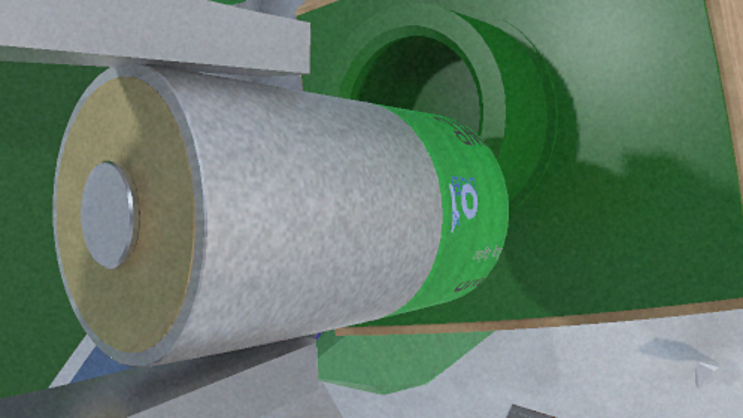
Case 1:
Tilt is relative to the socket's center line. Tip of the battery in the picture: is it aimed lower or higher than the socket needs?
lower

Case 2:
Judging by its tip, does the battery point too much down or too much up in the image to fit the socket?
down

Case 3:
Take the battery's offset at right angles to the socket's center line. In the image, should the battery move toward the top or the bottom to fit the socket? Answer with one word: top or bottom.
top

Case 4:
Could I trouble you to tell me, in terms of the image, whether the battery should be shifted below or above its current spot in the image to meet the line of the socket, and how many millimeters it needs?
Above, 18 mm

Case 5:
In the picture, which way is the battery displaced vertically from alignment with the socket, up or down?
Down

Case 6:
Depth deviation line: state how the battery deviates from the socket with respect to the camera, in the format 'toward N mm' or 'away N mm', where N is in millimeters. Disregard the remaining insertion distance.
toward 16 mm

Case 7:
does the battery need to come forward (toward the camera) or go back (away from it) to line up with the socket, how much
back, 16 mm
